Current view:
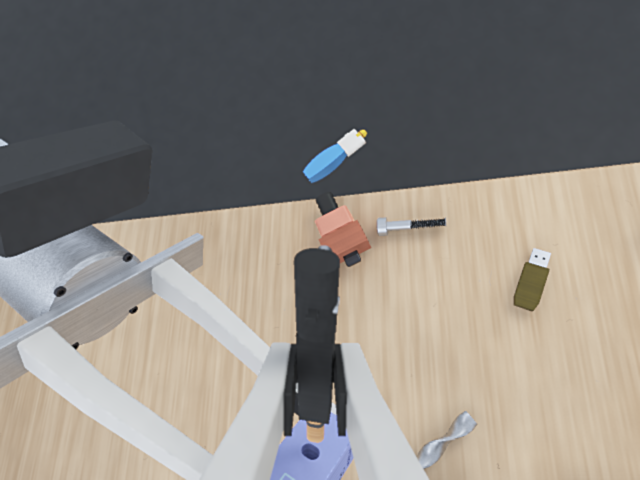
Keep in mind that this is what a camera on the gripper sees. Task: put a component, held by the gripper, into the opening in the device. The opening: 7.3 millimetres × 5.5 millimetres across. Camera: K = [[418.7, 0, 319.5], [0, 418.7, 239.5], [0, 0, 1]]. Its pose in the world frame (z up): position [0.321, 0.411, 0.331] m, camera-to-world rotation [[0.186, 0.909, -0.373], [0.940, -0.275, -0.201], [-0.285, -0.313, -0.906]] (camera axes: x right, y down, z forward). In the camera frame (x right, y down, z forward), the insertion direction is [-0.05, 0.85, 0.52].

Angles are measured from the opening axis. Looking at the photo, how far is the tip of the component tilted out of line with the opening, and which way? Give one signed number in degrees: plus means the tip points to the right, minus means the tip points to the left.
2°
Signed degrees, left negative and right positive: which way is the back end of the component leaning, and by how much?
-2°
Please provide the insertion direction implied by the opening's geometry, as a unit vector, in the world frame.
[0.57, -0.38, -0.73]
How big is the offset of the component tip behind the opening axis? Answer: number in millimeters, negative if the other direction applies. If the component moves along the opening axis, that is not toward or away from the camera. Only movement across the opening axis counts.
0.5
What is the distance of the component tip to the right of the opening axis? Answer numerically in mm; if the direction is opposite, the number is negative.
1.4
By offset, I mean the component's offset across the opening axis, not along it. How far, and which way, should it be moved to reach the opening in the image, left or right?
1.4 mm left
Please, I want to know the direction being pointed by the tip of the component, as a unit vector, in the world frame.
[0.50, -0.35, -0.79]
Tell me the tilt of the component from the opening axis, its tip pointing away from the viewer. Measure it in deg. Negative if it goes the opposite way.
6
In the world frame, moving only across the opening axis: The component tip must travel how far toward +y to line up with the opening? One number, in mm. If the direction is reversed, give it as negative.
-1.3
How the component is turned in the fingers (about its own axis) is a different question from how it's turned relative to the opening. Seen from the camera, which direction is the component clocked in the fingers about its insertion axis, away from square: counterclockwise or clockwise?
clockwise
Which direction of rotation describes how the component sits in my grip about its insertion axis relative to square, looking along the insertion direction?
Clockwise
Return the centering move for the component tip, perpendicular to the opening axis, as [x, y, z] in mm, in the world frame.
[0.0, -1.3, 0.7]
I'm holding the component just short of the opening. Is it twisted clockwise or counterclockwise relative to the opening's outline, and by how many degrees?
Counterclockwise, 24 degrees.
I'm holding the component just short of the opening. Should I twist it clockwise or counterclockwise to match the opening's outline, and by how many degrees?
Clockwise, 24 degrees.
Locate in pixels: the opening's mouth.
(310, 451)
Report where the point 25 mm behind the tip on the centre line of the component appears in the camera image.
(315, 397)
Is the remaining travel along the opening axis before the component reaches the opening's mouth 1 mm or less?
No
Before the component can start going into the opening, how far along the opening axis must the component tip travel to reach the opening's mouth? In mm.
8.7 mm
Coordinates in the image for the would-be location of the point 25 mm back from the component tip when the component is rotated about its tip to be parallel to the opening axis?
(318, 390)
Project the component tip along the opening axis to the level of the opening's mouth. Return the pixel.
(314, 450)
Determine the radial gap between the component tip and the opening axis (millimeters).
1.5
